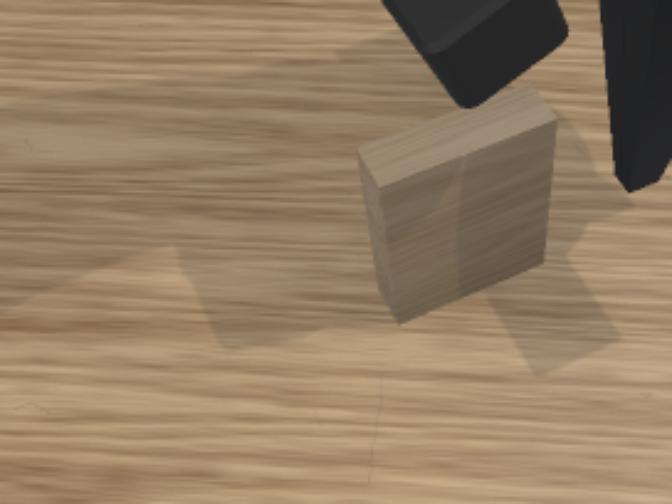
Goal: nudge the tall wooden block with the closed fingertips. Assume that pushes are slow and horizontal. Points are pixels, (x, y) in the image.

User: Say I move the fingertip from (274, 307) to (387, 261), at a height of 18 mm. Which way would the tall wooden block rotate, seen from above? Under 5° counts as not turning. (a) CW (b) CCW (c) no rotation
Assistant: c
